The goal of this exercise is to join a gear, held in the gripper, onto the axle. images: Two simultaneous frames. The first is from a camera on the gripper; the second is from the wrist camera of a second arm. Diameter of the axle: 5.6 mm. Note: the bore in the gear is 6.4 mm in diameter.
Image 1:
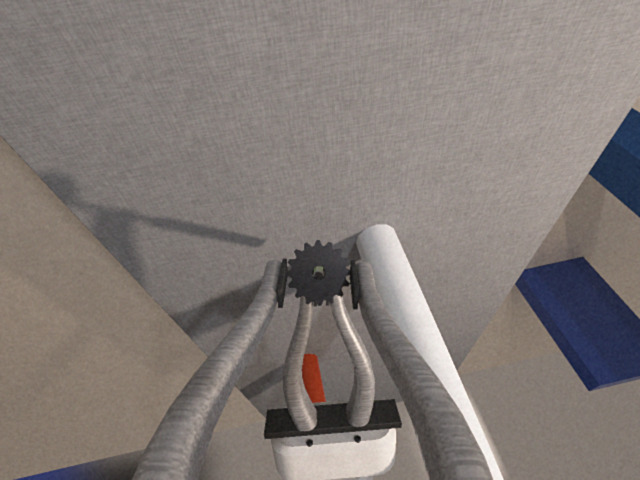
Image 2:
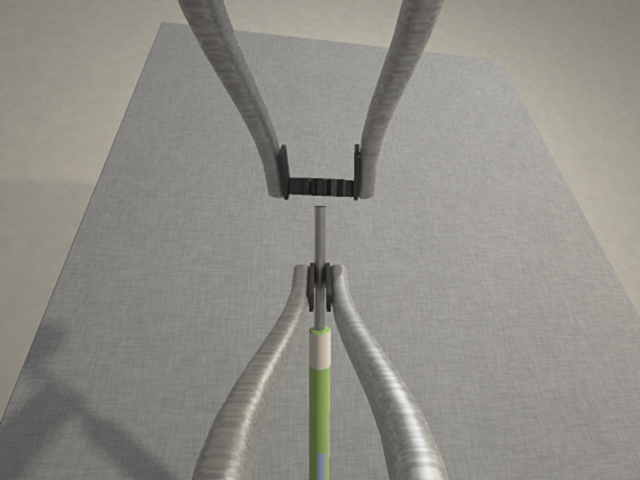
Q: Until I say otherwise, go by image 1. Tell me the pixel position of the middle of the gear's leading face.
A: (318, 271)
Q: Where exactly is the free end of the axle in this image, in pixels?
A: (318, 276)
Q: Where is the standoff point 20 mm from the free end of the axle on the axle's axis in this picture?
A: (318, 281)
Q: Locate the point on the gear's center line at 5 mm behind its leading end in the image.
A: (318, 272)
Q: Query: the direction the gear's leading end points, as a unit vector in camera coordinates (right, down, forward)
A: [-0.04, 0.02, 1.00]
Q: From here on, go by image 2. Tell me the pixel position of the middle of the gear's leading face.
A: (320, 195)
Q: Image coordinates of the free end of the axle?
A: (320, 205)
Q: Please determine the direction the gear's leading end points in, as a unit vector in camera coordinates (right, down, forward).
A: [-0.04, 0.99, 0.14]
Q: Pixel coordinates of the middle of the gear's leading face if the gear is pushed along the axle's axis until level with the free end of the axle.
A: (320, 205)
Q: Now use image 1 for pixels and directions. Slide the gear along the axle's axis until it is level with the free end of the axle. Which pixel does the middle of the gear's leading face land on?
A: (318, 271)
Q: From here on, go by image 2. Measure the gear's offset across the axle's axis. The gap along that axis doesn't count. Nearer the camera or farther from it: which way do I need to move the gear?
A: Nearer the camera.
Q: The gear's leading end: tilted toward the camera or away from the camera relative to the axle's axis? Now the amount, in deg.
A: Toward, 1 degree
